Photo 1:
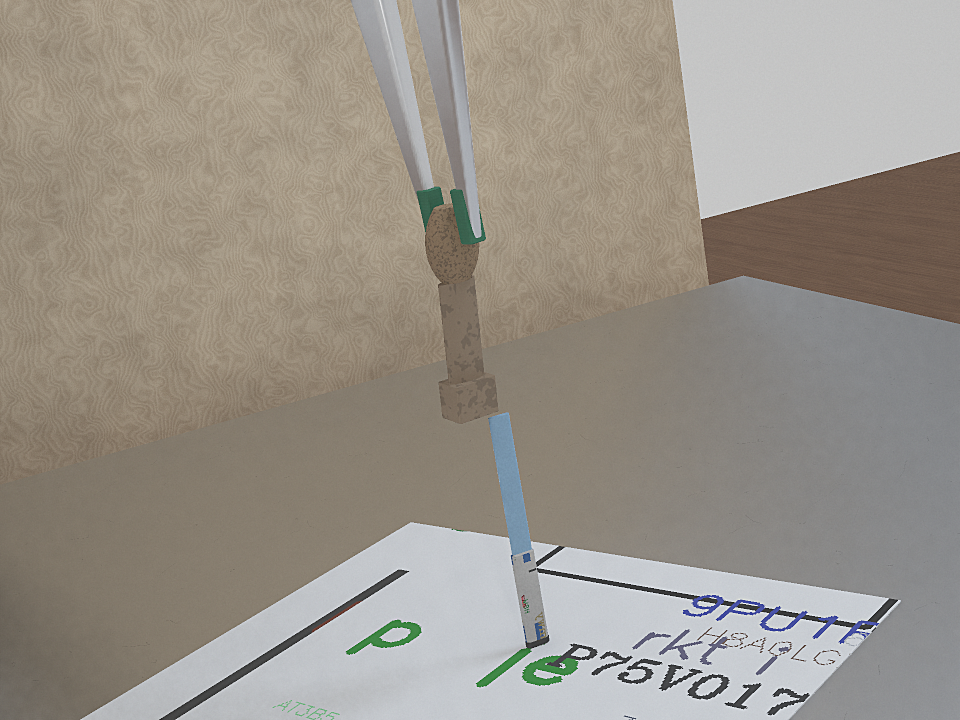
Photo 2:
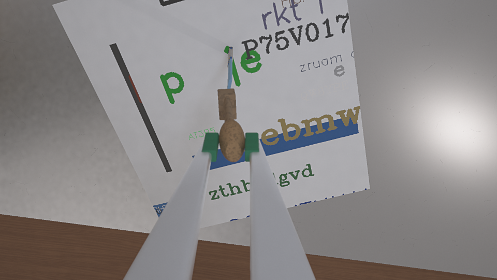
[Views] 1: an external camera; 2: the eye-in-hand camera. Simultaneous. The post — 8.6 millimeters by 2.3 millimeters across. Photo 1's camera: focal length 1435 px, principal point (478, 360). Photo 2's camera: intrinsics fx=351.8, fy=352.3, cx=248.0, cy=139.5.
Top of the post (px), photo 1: (498, 415)
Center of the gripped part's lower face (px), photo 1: (470, 414)
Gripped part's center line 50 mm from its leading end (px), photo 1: (457, 287)
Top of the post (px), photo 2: (229, 85)
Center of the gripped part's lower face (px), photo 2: (226, 100)
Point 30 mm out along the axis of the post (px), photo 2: (229, 100)
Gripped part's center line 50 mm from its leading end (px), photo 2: (230, 128)
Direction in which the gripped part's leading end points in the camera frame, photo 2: [-0.10, -0.43, 0.89]
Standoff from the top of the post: 3.6 mm
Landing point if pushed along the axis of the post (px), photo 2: (226, 98)
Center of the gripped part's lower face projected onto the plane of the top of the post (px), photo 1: (472, 423)
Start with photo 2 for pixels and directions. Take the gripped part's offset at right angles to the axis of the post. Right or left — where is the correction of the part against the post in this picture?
Right
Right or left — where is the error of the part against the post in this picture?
Left
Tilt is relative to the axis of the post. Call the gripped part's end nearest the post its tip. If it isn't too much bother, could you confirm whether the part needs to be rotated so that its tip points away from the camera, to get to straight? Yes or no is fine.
No
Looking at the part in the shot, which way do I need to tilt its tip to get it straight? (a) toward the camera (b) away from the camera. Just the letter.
a
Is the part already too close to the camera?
No
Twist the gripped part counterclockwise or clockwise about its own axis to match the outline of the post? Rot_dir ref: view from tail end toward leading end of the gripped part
Clockwise
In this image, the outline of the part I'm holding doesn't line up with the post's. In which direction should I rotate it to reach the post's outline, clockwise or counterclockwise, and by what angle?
Clockwise, 14°.
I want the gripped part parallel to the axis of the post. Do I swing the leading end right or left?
Right
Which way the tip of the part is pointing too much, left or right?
It points too much to the left.
